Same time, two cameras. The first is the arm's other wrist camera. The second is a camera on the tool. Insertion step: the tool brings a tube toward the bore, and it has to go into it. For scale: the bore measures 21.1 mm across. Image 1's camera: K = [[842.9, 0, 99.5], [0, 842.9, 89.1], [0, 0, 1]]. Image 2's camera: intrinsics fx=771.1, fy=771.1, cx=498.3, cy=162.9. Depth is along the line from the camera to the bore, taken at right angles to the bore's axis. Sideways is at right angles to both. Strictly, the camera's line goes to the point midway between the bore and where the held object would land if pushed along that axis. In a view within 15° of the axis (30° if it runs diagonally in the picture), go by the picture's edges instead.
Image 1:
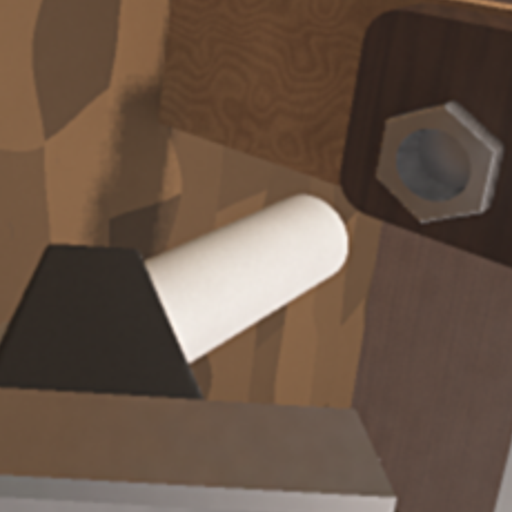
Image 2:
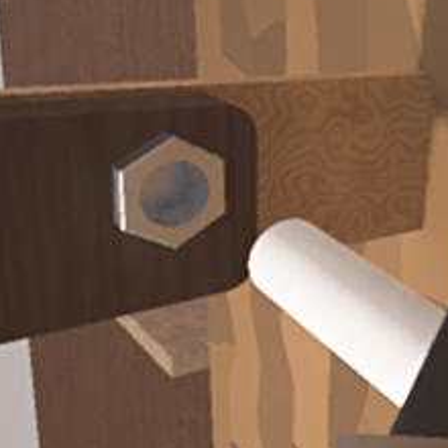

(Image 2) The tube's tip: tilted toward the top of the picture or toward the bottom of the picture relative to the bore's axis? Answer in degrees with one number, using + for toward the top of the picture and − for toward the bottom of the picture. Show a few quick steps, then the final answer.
Tip at [287, 256]
50 mm back along its center line: [407, 345]
If it were straight, that would be at [406, 339]
The difference has a component of 6.1 px toward the bottom of the picture
At about 4.34 px/mm, that's 6.1 / 4.34 = 1.4 mm
Its tail end leans asin(1.4 / 50) = 2° that way, so its tip points toward the top of the picture
Answer: 2
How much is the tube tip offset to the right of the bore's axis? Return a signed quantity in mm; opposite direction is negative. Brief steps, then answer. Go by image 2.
Tip at [287, 256], bore at [175, 193]
Gap along the axis ≈ 66.3 mm
Pushed straight in, it lands at [183, 184]
Its miss has a component of 9.5 px to the right
Scale that way ≈ 3.39 px/mm
Offset = 9.5 / 3.39 = 2.8 mm
Answer: 2.8
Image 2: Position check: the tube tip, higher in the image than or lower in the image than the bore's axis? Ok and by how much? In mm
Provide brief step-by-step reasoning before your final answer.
Tip at [287, 256], bore at [175, 193]
Gap along the axis ≈ 66.3 mm
Pushed straight in, it lands at [183, 184]
Its miss has a component of 7.0 px toward the top of the picture
Scale that way ≈ 3.09 px/mm
Offset = 7.0 / 3.09 = 2.3 mm
Answer: 2.3 mm higher
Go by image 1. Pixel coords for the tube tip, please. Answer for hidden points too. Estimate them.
[307, 236]
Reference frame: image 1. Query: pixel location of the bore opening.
[432, 165]
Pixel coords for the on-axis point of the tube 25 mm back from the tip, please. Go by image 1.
[248, 268]
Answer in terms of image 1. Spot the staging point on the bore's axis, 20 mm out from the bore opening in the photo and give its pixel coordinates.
[403, 181]
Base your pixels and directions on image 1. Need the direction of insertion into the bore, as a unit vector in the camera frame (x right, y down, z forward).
[0.67, -0.16, 0.73]
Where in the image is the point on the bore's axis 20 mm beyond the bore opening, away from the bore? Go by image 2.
[201, 213]
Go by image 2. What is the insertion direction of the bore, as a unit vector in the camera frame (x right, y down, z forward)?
[-0.67, -0.25, 0.70]
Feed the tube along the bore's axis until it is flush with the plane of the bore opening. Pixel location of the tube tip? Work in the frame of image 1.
[421, 170]
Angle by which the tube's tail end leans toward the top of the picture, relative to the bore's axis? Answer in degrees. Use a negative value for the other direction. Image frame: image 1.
1
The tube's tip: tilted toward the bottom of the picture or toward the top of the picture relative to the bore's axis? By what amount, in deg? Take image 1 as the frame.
1° down
